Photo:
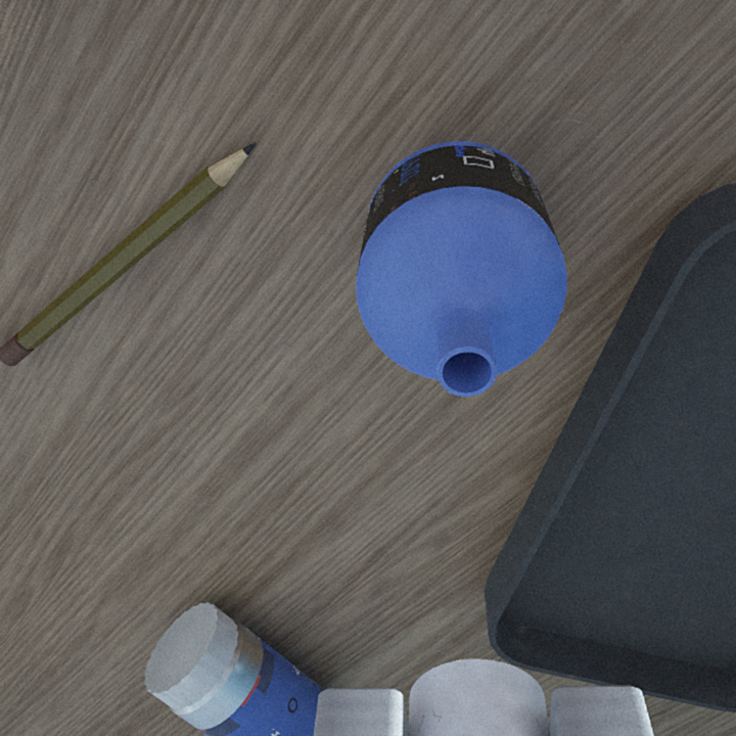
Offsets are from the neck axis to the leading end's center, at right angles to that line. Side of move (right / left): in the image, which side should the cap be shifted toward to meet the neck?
Right
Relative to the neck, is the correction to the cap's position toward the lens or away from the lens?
Away from the lens
